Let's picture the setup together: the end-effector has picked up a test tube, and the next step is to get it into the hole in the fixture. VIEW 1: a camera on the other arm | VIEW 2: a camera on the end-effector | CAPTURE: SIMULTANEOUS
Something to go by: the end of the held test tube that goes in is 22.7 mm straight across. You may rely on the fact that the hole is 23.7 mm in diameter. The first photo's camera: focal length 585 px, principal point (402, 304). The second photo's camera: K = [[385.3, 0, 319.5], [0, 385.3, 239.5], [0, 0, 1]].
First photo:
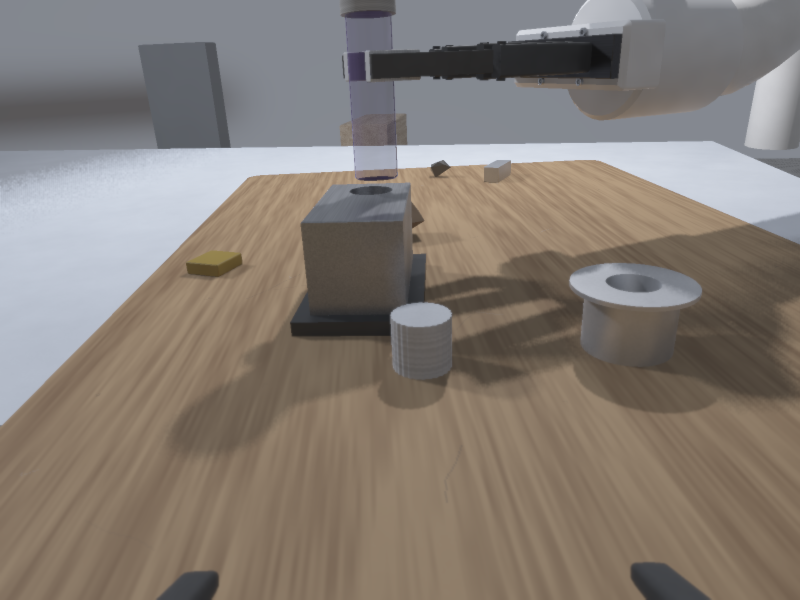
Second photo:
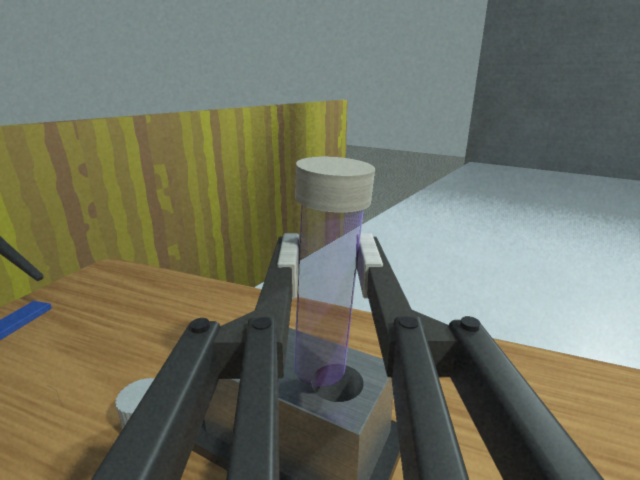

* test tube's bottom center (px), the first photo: (376, 178)
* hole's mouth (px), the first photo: (371, 190)
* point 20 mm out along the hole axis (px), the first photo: (368, 153)
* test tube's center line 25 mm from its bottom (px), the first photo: (374, 129)
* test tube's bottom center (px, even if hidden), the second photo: (319, 368)
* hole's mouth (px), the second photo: (337, 381)
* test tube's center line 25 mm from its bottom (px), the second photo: (323, 322)
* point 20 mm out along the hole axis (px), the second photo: (338, 345)
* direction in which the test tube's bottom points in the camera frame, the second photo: [-0.06, 0.91, 0.41]
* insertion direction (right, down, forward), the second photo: [0.00, 0.92, 0.39]
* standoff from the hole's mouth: 7.7 mm
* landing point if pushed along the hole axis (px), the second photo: (319, 382)
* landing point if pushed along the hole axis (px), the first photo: (377, 192)
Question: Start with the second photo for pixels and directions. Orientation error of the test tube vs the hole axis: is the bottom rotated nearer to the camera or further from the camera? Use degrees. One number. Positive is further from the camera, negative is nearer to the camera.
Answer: 1
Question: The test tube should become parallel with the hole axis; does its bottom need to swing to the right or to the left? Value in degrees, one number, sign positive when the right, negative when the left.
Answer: 4
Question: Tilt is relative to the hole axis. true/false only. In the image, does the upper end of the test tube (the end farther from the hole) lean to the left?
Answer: false
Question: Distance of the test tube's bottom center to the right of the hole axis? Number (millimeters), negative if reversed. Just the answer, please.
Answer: -8.2
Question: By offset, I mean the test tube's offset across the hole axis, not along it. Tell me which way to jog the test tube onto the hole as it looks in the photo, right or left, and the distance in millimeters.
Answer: Right, 8.2 millimeters
